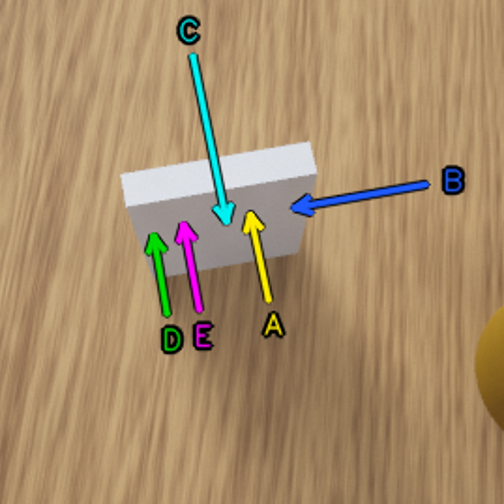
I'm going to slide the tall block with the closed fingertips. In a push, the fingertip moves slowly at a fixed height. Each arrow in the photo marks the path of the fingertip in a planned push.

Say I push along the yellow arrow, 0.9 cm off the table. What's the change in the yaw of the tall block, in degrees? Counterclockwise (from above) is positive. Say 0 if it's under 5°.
27

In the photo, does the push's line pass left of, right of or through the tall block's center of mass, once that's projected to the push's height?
Right of it

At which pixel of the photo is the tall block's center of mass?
(221, 218)

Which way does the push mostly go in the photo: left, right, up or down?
up
